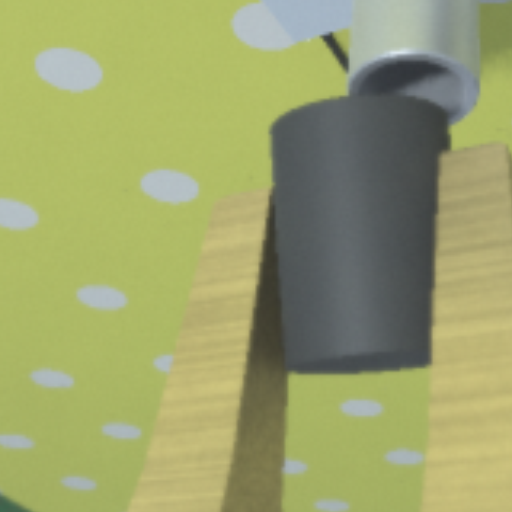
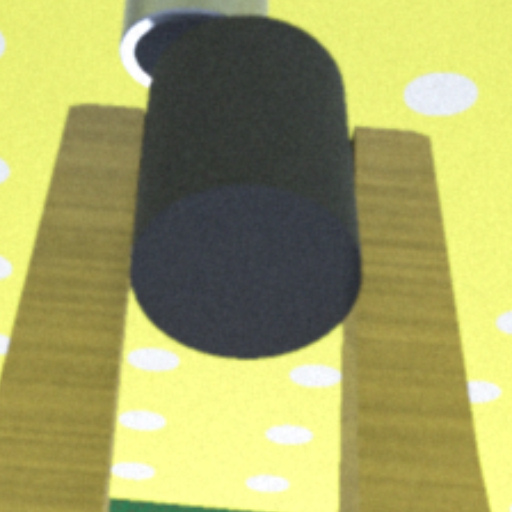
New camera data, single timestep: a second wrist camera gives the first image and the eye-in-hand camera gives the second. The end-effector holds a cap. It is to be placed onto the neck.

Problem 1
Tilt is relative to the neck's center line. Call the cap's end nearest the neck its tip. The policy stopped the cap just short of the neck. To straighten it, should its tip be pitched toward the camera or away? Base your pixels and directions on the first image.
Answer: Its tip should be pitched away from the camera.
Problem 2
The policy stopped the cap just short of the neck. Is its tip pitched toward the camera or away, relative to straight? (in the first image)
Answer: Its tip is pitched toward the camera.
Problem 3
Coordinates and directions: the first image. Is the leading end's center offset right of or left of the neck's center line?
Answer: Left
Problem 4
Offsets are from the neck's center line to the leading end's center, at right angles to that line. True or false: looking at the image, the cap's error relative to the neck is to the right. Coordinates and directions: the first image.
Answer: False
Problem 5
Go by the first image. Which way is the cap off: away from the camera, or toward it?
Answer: away
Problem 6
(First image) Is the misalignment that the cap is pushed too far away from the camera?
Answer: Yes
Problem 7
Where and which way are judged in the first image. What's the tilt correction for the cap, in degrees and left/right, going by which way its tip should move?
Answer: 7° right
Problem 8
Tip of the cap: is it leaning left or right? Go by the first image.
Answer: Left.
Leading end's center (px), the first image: (358, 123)
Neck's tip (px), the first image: (412, 95)
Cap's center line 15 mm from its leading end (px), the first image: (369, 256)
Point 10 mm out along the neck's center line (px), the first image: (410, 169)
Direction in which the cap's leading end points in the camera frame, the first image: [-0.08, -0.98, 0.21]
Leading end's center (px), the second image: (246, 98)
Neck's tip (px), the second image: (192, 56)
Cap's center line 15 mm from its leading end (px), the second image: (246, 192)
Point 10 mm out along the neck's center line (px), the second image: (185, 140)
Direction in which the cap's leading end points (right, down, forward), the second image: [0.02, -0.62, 0.78]
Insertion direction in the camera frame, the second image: [0.06, -0.86, 0.51]
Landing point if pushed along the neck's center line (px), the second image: (247, 70)
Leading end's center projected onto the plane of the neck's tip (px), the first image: (360, 98)
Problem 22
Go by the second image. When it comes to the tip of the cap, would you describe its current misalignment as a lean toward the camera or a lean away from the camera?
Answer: Away
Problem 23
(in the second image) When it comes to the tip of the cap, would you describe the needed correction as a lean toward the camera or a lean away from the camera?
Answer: Toward
